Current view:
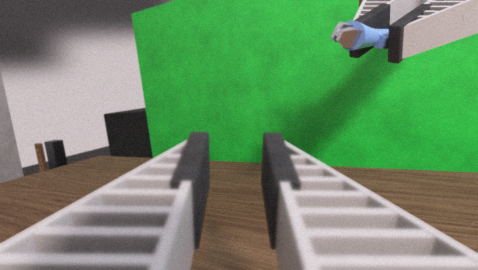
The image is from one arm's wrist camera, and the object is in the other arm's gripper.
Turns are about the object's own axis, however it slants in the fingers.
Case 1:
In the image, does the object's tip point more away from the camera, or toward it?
Toward

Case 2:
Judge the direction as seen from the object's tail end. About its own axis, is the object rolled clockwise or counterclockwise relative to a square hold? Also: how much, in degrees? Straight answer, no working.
Counterclockwise, 21°

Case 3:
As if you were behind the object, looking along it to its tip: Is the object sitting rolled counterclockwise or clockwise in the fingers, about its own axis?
Counterclockwise
